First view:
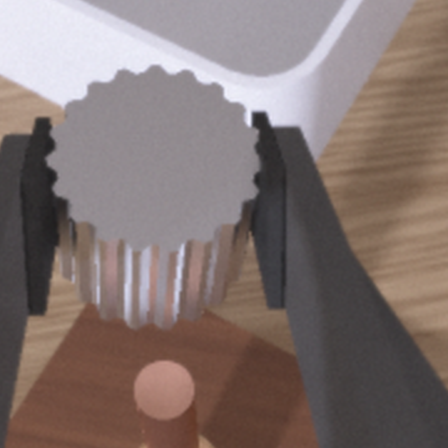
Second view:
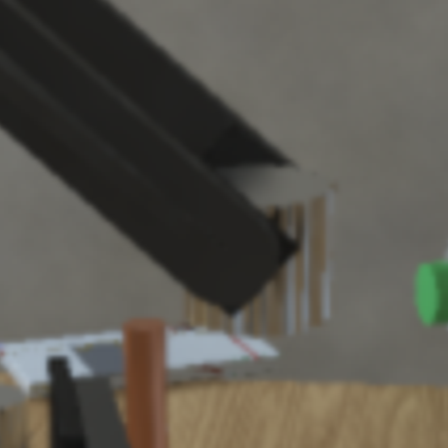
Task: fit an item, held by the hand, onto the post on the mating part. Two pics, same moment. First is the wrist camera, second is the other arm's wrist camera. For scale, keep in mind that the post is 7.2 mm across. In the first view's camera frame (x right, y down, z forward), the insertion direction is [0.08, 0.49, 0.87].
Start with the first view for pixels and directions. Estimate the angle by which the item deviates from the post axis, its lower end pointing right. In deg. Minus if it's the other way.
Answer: -5

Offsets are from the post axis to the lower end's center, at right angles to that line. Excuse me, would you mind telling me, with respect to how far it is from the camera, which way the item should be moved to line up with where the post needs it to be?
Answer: Nearer the camera
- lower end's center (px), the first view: [150, 241]
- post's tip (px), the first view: [163, 389]
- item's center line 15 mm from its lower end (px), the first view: [153, 182]
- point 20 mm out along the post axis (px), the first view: [154, 328]
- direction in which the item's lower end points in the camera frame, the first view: [-0.01, 0.51, 0.86]
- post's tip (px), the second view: [144, 323]
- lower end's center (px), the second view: [255, 311]
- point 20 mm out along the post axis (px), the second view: [142, 205]
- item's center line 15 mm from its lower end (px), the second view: [256, 223]
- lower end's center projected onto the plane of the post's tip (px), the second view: [255, 328]
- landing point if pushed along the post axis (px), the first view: [152, 250]

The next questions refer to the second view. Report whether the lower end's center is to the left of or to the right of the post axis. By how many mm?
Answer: 18 mm right
